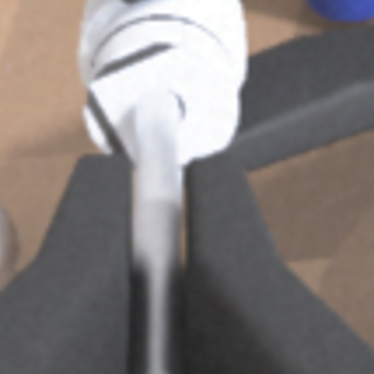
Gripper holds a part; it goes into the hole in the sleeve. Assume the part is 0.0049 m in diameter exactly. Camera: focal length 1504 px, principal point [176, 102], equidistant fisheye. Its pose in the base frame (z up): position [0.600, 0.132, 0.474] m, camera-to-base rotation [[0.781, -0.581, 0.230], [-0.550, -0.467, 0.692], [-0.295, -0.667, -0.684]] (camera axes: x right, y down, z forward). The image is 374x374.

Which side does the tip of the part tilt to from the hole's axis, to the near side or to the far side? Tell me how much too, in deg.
Far side, 1°
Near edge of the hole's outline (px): [161, 88]
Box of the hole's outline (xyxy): [137, 88, 186, 131]
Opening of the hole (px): [161, 110]
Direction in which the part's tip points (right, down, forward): [-0.01, -0.46, 0.89]
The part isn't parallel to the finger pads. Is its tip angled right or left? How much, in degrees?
0°
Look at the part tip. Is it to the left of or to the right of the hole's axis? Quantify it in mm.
Left, 0.5 mm
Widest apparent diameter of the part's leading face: 43 px
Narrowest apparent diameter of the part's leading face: 38 px
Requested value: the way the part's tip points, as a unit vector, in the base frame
[0.46, 0.84, -0.30]
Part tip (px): [157, 106]
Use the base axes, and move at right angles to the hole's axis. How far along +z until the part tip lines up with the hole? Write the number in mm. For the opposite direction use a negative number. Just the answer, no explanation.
-1.5
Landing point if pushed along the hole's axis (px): [157, 98]
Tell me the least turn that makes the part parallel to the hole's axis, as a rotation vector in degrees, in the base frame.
[0, 0, -1]
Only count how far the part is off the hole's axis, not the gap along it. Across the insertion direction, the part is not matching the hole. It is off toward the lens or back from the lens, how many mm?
Toward the lens, 1.5 mm.
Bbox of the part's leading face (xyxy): [135, 86, 178, 125]
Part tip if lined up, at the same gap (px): [161, 117]
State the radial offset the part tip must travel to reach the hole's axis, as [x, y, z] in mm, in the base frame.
[-0.2, -0.4, -1.5]
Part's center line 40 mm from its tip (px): [157, 309]
